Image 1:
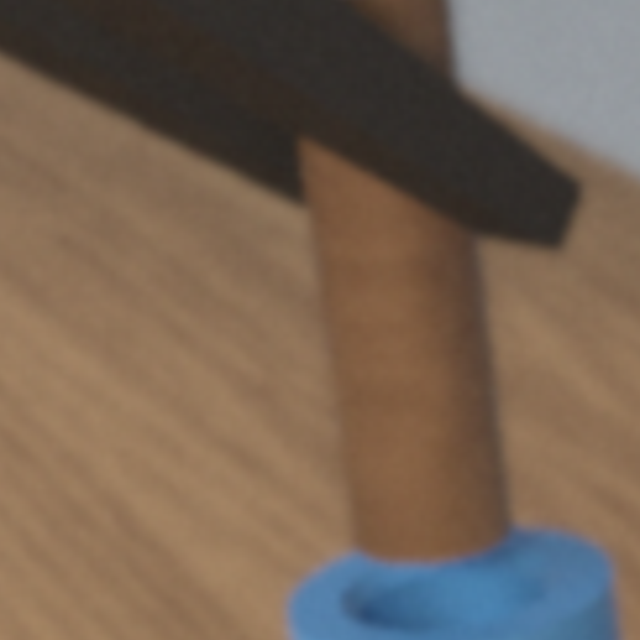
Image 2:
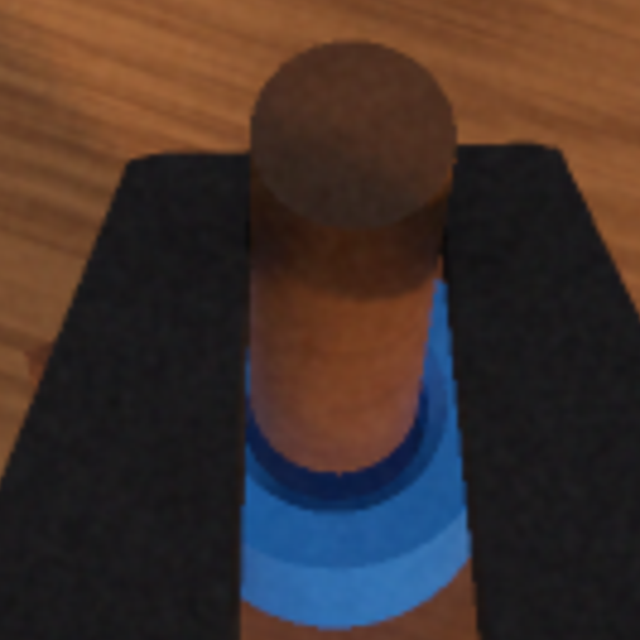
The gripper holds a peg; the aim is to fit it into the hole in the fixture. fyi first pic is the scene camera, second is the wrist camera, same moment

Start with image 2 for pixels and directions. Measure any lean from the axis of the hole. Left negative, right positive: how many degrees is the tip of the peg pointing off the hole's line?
-2°
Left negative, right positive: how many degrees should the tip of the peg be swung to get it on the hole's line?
2°
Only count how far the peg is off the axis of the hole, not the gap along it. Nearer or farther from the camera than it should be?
nearer
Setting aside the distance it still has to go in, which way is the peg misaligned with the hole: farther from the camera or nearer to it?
Nearer
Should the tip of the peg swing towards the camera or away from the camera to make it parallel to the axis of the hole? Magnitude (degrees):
0 degrees
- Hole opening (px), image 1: [449, 587]
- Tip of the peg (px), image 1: [433, 533]
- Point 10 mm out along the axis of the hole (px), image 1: [429, 446]
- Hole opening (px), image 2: [333, 401]
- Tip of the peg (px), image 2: [334, 390]
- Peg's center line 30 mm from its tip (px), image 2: [348, 196]
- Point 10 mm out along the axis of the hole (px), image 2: [333, 345]
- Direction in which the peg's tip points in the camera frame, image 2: [0.01, 0.52, 0.85]
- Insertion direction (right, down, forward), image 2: [0.04, 0.52, 0.85]
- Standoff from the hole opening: 4 mm
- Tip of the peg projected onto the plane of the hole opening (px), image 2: [334, 412]
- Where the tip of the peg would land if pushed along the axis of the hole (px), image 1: [441, 591]
